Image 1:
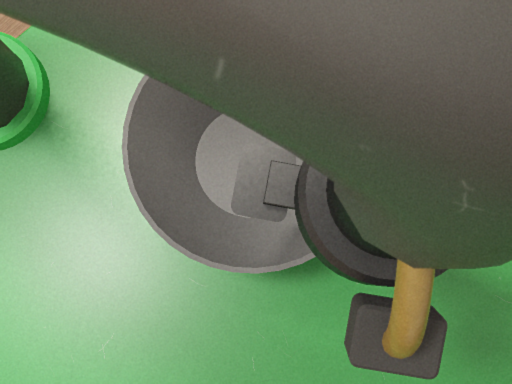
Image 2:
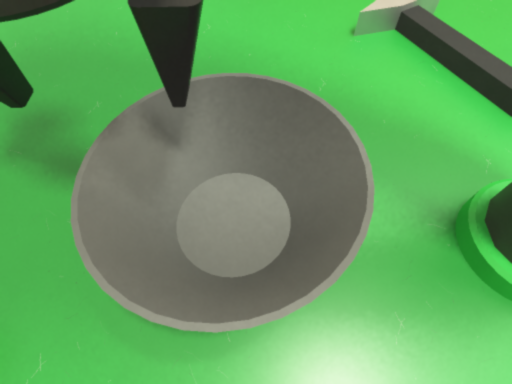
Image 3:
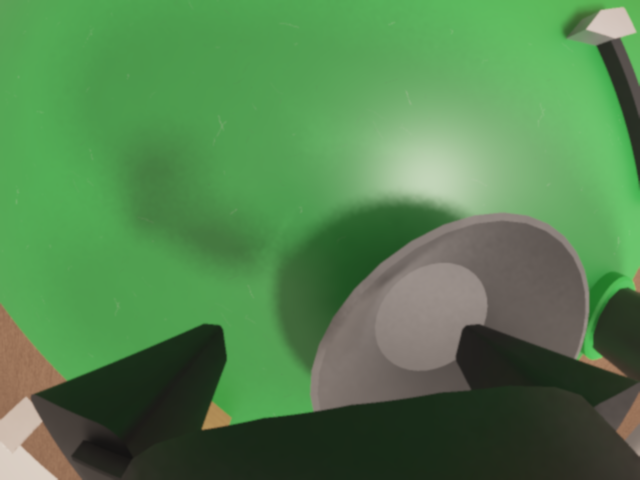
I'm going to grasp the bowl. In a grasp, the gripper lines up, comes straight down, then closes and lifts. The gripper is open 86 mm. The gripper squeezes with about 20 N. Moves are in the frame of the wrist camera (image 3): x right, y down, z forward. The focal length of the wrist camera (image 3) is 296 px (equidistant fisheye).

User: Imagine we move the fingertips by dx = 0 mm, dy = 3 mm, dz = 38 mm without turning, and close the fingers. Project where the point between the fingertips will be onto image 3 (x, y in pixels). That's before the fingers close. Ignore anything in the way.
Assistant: (339, 325)

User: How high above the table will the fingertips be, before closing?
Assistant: 53 mm

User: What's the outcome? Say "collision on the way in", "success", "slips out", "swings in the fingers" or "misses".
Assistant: swings in the fingers
